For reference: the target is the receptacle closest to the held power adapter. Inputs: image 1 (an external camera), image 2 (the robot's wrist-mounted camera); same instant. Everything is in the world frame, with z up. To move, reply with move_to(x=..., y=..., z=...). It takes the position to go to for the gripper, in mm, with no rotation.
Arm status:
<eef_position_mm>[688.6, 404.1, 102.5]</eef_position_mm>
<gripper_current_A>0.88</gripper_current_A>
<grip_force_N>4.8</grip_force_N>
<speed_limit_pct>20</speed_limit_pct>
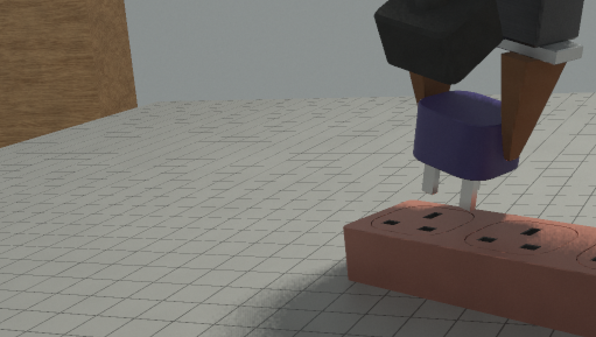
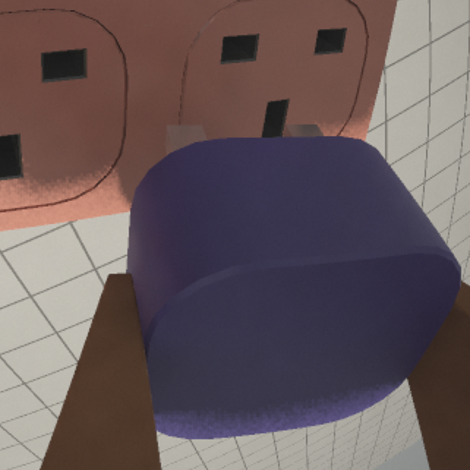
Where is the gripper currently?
[688.6, 404.1, 102.5]
